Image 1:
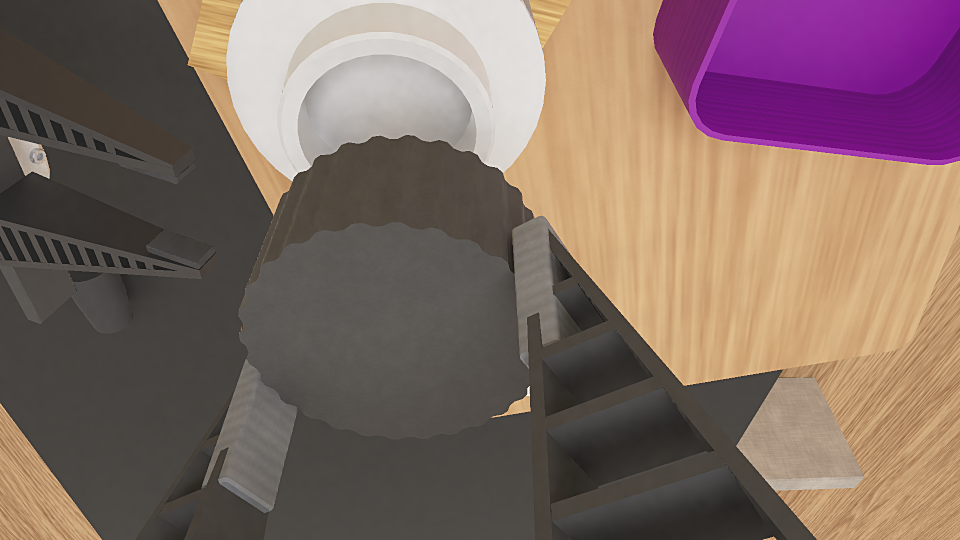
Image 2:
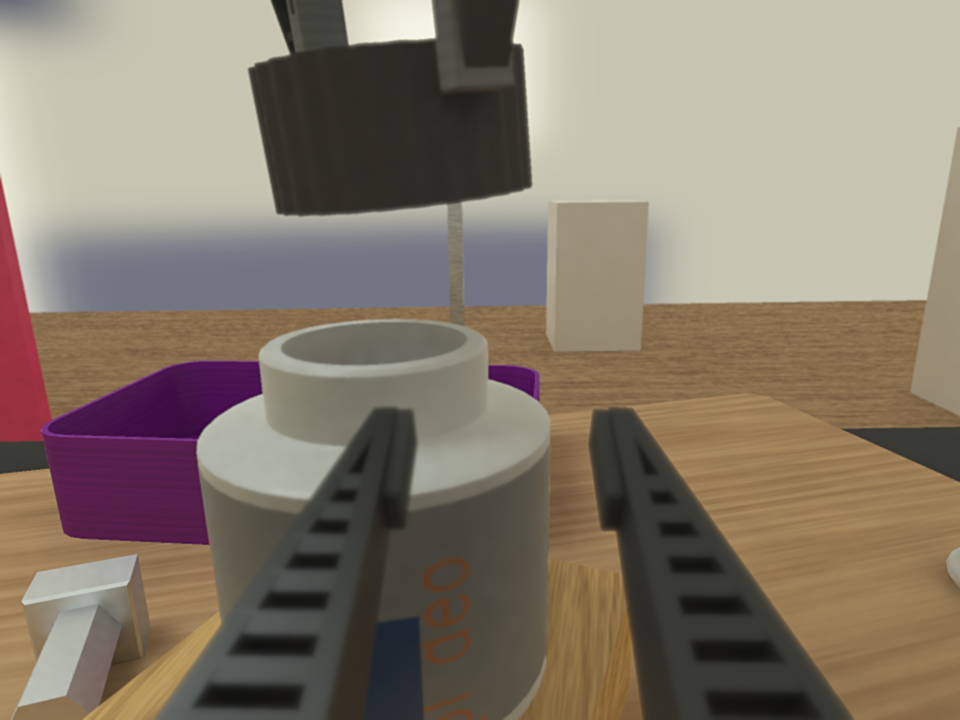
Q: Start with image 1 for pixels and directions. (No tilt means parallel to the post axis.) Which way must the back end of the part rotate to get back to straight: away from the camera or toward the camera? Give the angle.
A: Away from the camera, 4°
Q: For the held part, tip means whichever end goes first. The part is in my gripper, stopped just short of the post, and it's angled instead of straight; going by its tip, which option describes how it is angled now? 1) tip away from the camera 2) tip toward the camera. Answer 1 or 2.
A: 1
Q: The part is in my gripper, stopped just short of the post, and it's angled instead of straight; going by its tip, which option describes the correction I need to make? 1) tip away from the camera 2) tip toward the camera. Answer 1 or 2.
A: 2
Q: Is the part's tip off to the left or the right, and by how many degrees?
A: The right, 4°
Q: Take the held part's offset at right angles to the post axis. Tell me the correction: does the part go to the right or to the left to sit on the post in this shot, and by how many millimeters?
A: To the left, 5 millimeters
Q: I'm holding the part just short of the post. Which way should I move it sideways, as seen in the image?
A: Left.
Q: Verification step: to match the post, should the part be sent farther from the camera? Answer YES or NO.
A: NO
